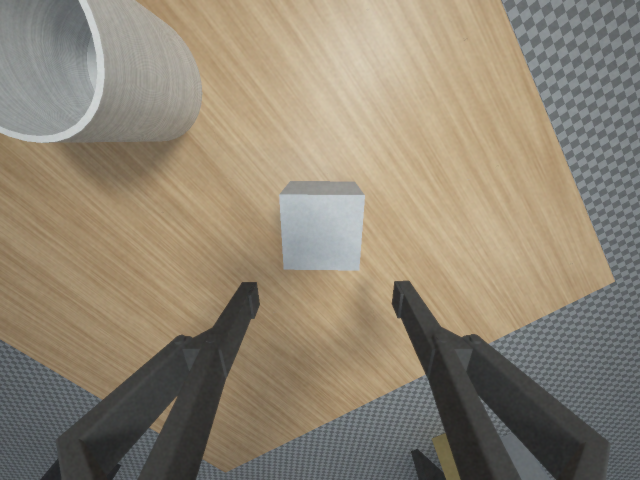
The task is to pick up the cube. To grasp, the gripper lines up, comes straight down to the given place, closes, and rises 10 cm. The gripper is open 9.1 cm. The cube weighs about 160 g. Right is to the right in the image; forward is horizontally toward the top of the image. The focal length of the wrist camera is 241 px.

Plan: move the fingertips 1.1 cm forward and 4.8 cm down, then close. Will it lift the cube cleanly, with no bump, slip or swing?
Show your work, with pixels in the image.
Open fingertips: [271, 248] and [378, 247]
Their height above the table: 2.7 cm
Way in: clear.
The fingers overlap it by 2.9 cm from their tips.
Width at the pads: 5.5 cm
Once gripped, the pads press on it head-on.
Weight: about 160 g
Center of mass: [321, 222], 2.5 cm horizontally from the middle of where it's gripped
The pads can hold that.
Answer: Yes.
